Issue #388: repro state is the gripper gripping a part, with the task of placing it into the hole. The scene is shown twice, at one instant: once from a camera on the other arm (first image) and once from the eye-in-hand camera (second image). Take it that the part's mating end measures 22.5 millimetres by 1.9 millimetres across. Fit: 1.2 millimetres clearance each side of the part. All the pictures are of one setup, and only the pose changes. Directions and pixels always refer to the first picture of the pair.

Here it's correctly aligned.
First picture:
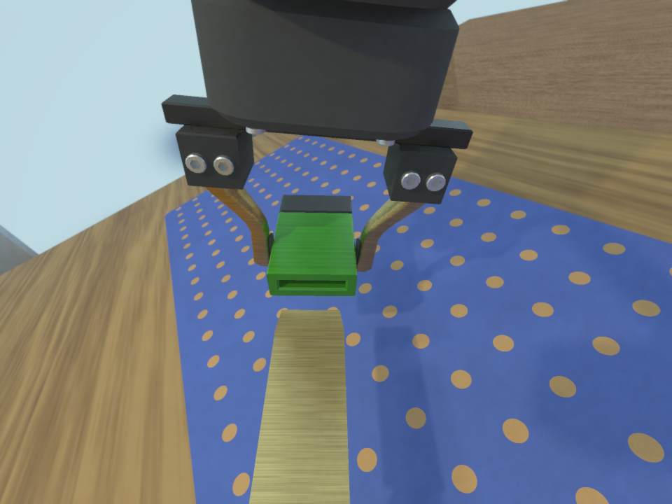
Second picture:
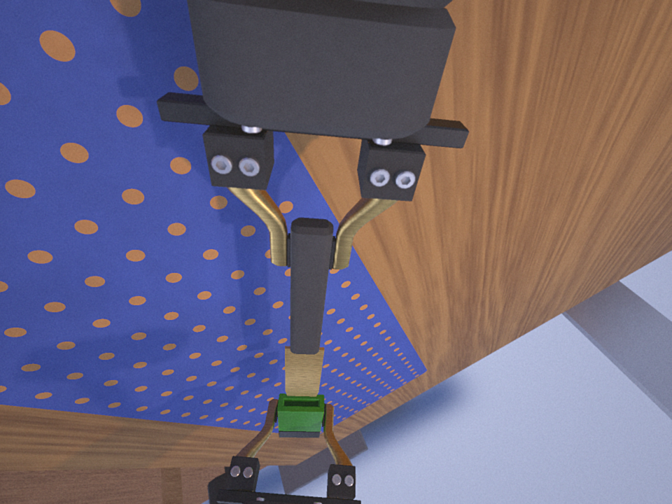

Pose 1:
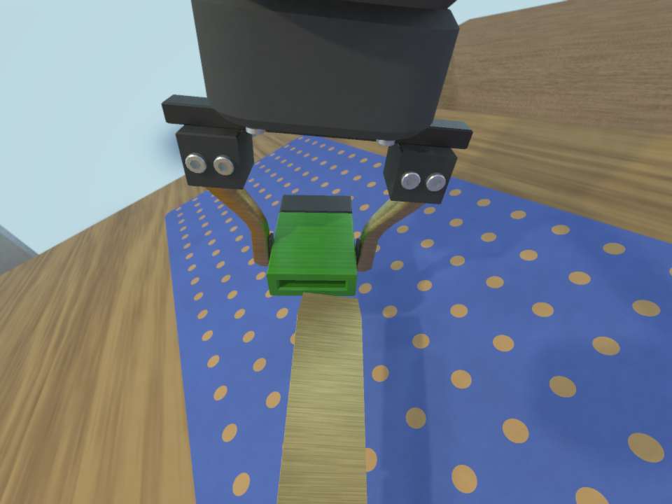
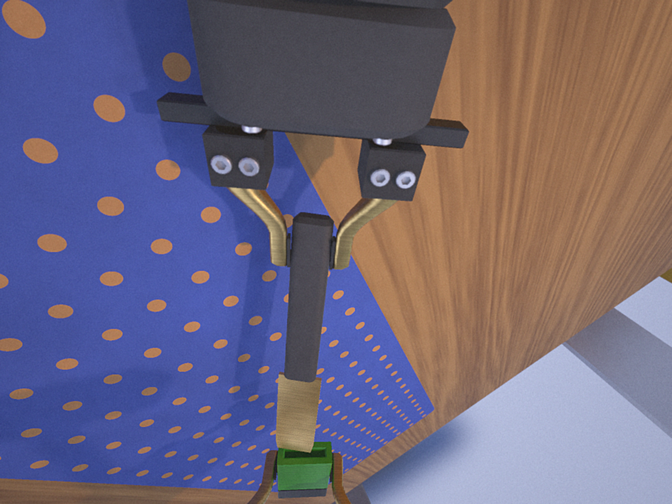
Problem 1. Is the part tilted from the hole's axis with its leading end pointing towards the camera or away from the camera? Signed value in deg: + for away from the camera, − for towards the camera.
-8.7

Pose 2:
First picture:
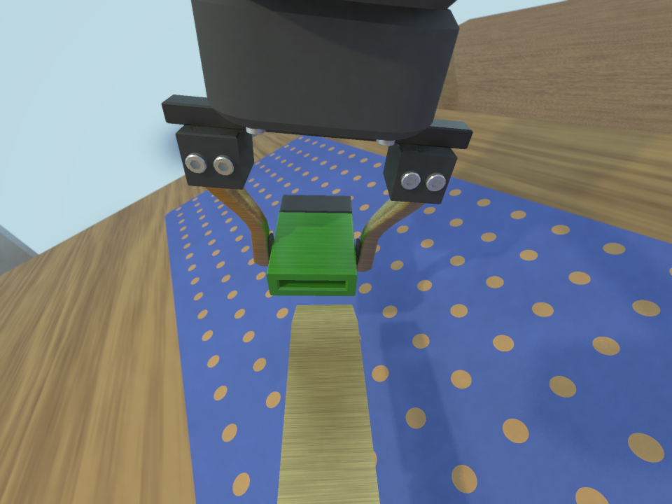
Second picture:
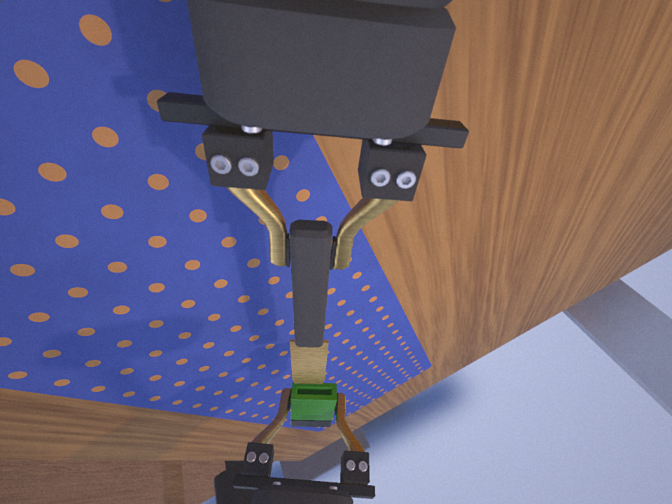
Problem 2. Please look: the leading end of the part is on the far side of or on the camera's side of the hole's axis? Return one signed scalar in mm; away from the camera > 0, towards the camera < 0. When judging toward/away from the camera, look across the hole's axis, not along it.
1.9
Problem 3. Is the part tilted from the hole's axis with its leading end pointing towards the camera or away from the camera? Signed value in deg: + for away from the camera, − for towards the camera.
4.1

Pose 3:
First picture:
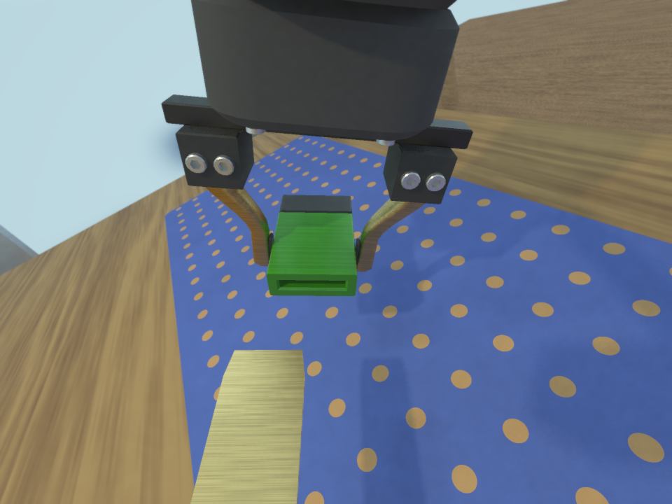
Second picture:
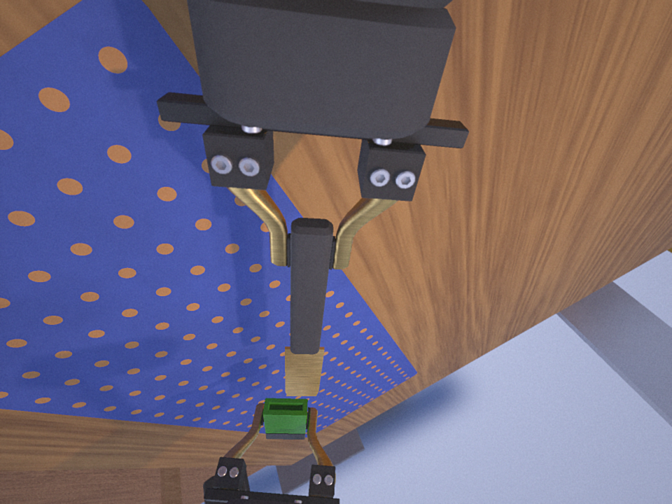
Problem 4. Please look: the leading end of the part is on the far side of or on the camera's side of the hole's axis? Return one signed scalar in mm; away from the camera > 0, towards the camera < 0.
-2.7
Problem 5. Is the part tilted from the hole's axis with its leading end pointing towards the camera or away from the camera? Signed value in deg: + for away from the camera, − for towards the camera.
0.0

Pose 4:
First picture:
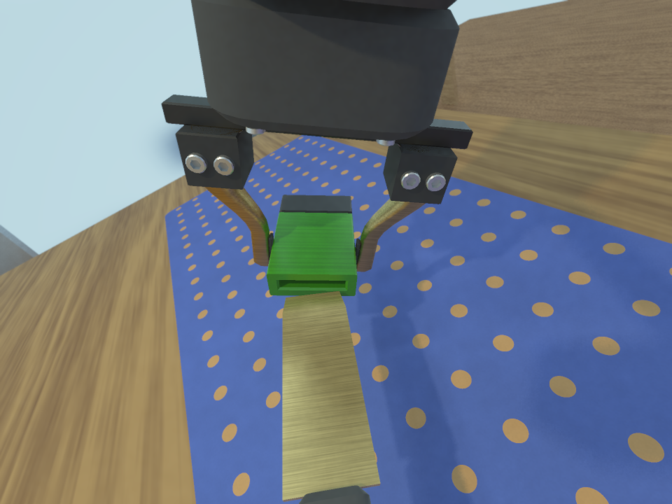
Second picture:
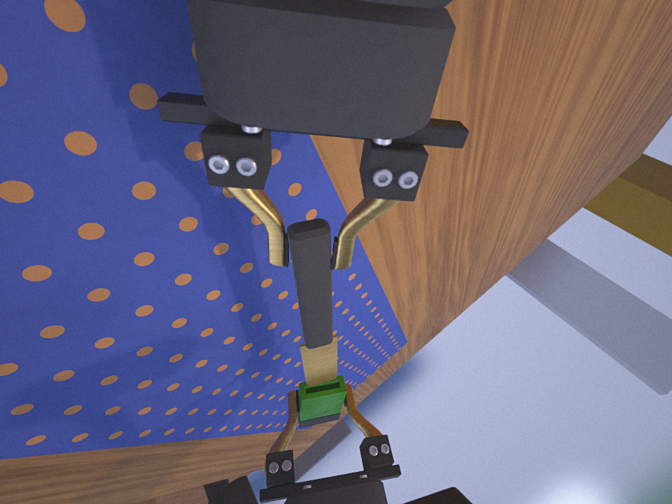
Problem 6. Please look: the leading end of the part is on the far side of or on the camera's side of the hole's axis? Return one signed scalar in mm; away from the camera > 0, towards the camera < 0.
2.5
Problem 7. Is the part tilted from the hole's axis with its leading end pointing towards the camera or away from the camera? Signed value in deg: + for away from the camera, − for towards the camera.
3.3

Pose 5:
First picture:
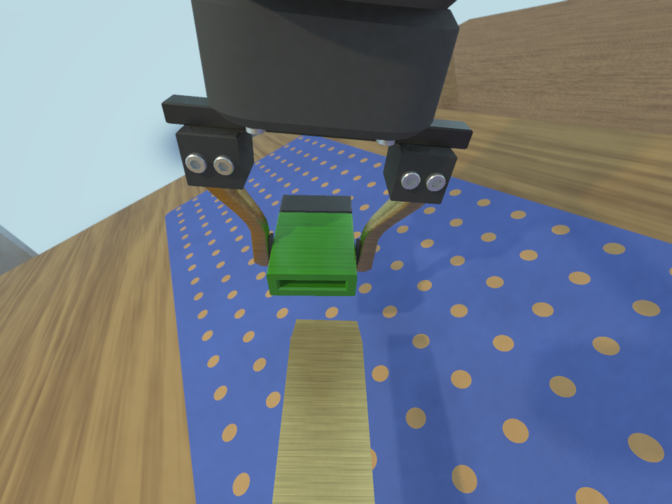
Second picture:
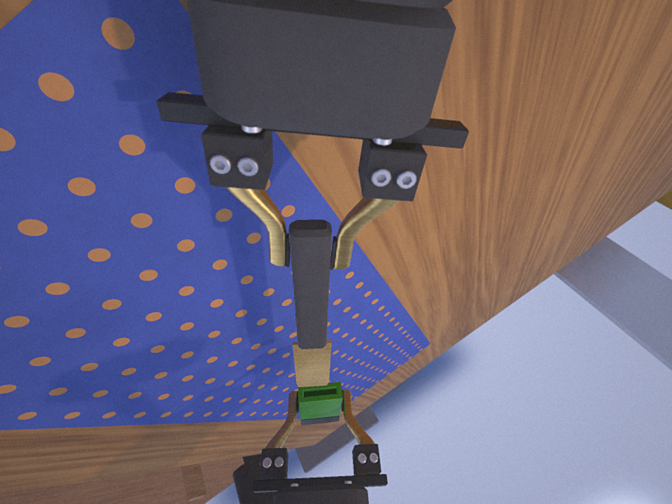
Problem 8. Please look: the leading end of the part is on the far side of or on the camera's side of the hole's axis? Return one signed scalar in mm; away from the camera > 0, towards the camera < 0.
-1.9
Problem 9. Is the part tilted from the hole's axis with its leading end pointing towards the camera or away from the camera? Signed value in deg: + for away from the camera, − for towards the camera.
0.3
